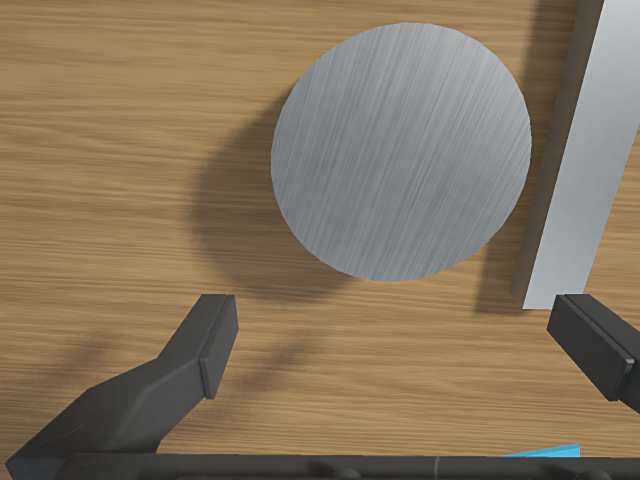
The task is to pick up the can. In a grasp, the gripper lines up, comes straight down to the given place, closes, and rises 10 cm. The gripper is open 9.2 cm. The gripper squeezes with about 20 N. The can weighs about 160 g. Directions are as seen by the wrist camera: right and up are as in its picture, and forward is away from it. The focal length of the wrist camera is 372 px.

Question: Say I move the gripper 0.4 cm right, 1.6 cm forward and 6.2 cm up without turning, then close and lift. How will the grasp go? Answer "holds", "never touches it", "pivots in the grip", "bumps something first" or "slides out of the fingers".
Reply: holds

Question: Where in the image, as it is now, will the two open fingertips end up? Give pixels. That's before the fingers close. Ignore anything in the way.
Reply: (258, 122) and (531, 119)

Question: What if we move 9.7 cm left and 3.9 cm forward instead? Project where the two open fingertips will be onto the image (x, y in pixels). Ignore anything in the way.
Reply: (18, 293) and (245, 293)

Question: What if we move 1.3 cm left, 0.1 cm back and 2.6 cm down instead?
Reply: (191, 401) and (505, 403)

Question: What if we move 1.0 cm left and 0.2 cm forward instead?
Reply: (207, 310) and (513, 310)

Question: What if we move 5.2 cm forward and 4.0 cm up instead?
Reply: (263, 197) and (475, 196)
